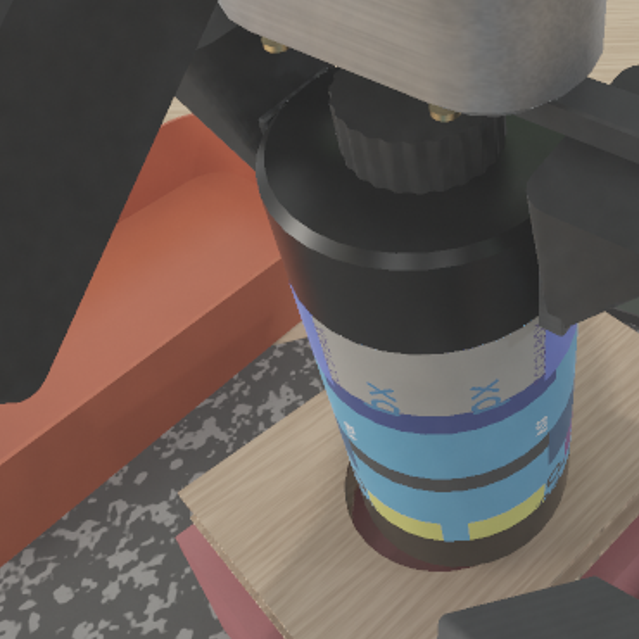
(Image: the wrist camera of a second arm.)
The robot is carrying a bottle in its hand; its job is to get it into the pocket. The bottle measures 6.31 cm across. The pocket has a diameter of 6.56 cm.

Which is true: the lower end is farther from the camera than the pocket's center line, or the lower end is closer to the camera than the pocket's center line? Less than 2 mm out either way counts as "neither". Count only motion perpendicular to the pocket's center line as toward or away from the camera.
Closer

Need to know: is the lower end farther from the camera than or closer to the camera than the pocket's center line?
Closer

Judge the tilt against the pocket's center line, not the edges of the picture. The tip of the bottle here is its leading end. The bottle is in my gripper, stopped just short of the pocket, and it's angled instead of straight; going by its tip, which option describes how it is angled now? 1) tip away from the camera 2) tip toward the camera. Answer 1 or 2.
1

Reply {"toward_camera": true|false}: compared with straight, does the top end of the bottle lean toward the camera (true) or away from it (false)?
{"toward_camera": true}

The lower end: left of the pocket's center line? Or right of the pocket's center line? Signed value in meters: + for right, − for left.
+0.005

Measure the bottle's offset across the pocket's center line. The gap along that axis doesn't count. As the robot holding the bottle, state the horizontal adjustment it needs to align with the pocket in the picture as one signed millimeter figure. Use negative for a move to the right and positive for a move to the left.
+5 mm

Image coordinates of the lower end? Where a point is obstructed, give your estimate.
(465, 463)

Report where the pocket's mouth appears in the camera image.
(450, 470)

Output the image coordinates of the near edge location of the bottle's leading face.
(478, 560)

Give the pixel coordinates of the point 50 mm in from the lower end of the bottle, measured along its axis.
(454, 375)

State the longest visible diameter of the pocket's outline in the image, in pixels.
211 px

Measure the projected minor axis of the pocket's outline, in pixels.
179 px

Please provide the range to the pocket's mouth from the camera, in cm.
27.7 cm

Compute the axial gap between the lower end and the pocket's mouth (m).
0.009 m

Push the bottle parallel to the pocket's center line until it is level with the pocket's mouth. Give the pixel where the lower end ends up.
(467, 480)

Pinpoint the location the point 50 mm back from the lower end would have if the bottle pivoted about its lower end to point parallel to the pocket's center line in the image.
(453, 354)
